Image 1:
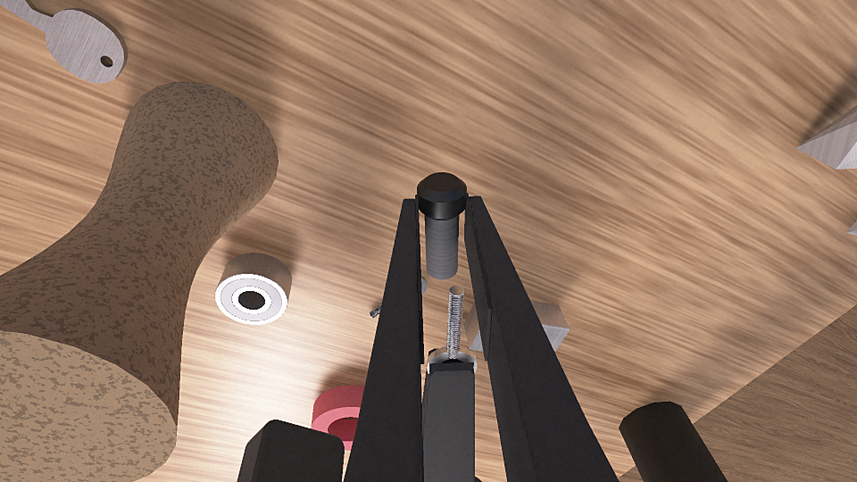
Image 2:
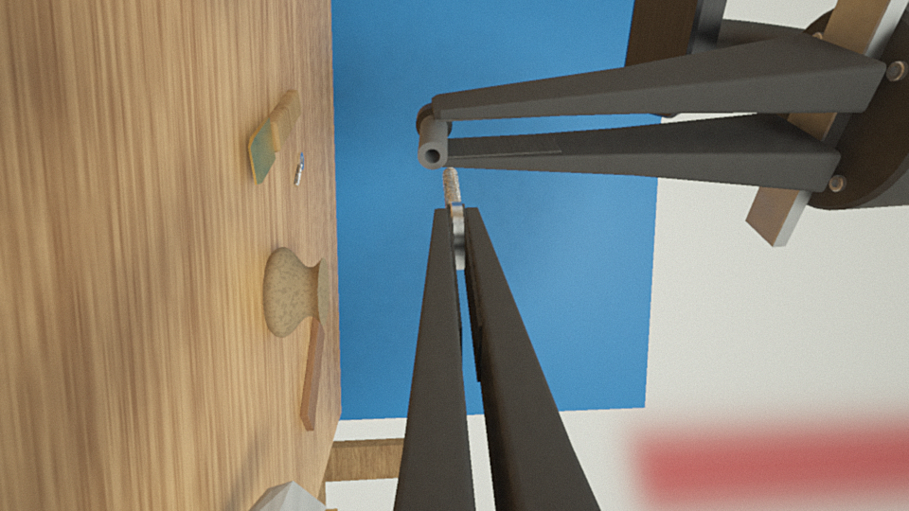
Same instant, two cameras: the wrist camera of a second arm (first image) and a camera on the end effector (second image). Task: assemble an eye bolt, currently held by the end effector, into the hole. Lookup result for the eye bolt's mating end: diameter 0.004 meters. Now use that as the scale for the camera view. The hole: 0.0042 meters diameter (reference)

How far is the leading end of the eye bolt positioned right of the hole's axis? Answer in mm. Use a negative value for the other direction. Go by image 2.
+4.7
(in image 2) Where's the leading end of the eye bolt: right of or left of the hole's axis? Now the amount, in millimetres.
4.7 mm right
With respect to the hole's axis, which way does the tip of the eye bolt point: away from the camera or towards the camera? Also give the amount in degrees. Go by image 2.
2° away
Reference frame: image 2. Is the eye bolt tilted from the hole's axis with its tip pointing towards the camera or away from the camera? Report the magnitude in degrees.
2° away
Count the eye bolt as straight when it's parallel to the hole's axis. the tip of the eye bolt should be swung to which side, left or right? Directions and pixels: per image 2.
right
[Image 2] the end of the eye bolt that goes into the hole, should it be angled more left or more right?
right
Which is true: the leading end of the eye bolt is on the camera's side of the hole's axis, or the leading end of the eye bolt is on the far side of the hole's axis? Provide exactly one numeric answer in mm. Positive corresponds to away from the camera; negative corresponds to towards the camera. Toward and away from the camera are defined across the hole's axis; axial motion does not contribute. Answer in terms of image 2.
+3.3
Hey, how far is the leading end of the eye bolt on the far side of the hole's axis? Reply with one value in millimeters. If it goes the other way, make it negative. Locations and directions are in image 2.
+3.3
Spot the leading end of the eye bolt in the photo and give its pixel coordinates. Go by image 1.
[456, 290]
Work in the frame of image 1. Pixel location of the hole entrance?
[442, 268]
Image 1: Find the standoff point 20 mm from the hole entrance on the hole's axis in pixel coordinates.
[442, 319]
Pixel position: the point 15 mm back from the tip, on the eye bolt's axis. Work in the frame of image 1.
[454, 329]
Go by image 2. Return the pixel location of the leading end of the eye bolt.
[449, 173]
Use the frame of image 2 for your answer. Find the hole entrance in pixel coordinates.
[432, 156]
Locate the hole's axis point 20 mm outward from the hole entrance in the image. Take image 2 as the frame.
[430, 194]
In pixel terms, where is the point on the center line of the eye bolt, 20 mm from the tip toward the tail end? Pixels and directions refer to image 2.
[454, 211]
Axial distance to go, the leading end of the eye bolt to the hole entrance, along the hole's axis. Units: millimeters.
3.4 mm
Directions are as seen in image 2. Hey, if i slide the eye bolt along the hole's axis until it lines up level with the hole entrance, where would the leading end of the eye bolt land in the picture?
[449, 167]
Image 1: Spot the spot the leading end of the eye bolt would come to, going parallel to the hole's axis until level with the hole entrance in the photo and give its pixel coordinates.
[456, 280]
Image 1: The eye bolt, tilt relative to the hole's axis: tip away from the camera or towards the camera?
away
